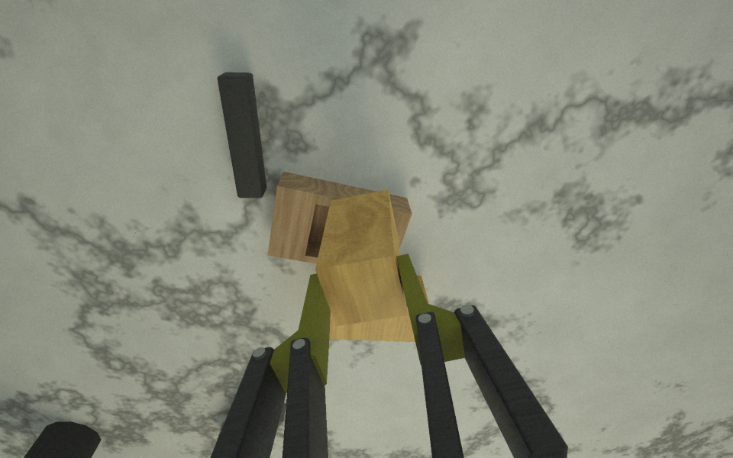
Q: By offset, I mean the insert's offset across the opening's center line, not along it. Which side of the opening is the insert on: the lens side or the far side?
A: the lens side

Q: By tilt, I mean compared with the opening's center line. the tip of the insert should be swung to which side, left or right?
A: left

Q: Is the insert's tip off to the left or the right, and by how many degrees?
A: The right, 3°

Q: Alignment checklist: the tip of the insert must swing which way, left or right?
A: left

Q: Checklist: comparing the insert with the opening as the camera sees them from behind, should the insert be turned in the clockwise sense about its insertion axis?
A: Yes

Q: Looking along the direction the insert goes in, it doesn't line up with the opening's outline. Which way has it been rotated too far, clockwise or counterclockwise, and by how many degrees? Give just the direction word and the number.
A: counterclockwise 27

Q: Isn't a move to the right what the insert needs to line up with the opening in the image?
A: No
